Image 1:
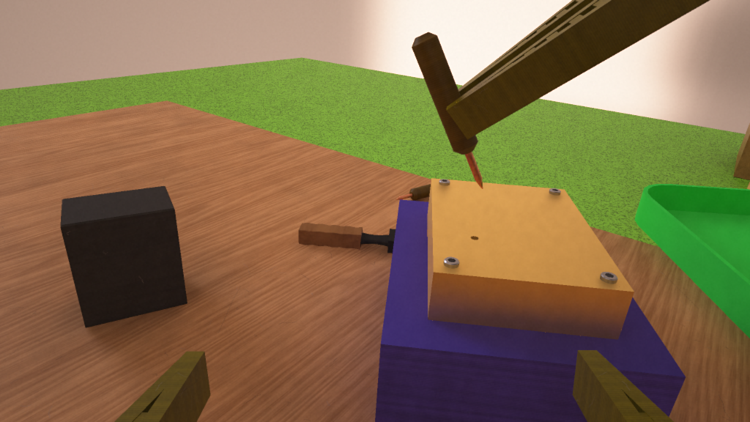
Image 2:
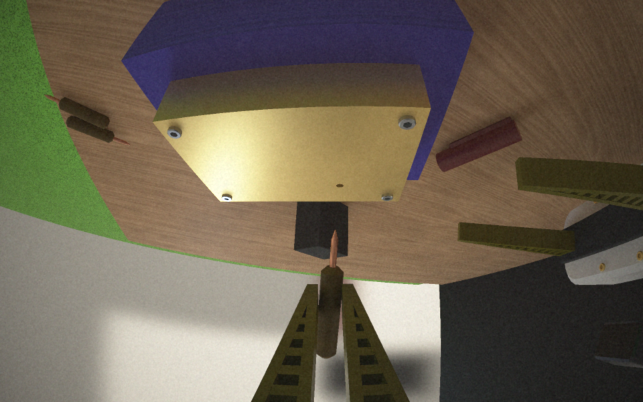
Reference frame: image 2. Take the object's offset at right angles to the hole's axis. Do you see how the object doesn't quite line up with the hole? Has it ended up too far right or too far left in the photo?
It's ended up too far left.

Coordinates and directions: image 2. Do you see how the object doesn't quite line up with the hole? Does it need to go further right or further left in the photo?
It needs to go further right.

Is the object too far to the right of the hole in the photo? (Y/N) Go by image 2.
N

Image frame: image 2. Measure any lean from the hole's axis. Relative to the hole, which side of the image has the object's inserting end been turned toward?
Right

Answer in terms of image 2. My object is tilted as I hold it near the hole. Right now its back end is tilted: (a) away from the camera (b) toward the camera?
a
